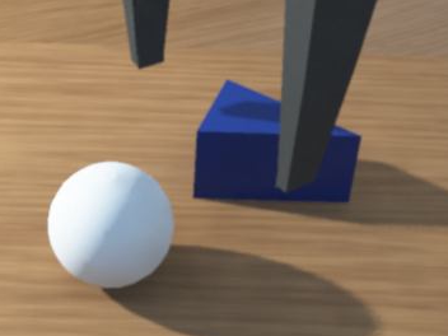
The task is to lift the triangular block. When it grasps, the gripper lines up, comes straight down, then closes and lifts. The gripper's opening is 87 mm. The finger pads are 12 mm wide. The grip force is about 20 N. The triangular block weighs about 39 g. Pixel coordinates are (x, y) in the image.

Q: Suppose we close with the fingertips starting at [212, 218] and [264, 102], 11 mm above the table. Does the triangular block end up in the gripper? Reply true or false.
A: true
